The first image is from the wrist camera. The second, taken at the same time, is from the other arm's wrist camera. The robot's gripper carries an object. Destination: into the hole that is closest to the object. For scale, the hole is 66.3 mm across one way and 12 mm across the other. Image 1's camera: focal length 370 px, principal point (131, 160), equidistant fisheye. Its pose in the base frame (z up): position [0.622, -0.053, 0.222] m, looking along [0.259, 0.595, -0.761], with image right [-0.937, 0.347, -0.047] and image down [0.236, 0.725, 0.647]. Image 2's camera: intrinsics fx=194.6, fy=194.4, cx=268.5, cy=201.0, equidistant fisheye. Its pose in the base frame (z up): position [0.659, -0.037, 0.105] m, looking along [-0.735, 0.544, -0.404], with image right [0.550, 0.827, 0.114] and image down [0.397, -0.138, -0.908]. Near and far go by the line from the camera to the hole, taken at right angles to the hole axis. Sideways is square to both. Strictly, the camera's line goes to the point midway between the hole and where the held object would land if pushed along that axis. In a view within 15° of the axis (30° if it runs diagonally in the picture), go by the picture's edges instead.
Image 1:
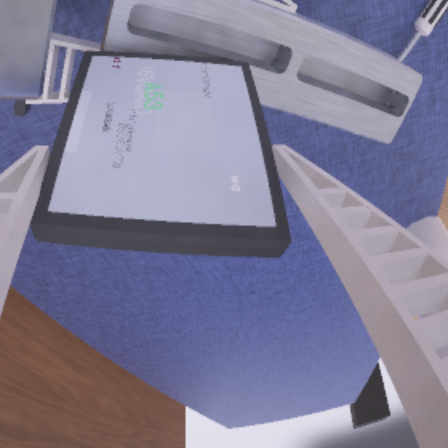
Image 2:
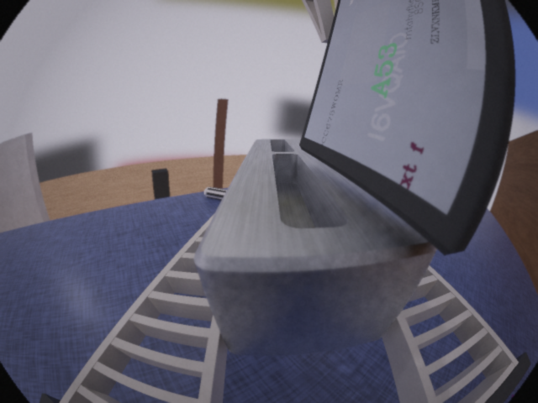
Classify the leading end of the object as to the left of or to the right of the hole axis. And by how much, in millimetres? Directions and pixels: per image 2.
Right, 16.3 mm
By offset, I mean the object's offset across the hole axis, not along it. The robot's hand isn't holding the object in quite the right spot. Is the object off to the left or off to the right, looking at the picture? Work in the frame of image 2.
It's off to the right.
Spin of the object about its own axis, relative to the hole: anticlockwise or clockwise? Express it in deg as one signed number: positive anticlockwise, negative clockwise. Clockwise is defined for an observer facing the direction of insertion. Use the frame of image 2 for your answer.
12
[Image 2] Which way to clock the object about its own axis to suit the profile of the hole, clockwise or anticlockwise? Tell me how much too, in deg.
Clockwise, 12°
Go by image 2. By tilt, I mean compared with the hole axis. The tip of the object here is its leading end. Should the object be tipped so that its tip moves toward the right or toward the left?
Its tip should move toward the right.
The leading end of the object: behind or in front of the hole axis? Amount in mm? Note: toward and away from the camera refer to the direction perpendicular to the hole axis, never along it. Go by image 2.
In front, 11.5 mm
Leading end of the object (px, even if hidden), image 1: (166, 61)
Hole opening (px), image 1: (214, 39)
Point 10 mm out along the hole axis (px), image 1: (219, 46)
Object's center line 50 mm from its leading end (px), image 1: (164, 158)
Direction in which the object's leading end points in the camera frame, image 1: [0.08, -0.74, 0.67]
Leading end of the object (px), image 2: (351, 178)
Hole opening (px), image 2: (293, 171)
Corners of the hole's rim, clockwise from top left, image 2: (271, 153), (297, 153), (354, 226), (281, 229)
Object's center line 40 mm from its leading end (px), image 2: (390, 35)
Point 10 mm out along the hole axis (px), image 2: (294, 139)
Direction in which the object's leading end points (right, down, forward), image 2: [-0.24, 0.88, 0.40]
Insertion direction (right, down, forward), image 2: [0.01, 0.91, 0.41]
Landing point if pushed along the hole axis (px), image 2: (350, 188)
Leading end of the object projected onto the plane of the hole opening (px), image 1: (166, 59)
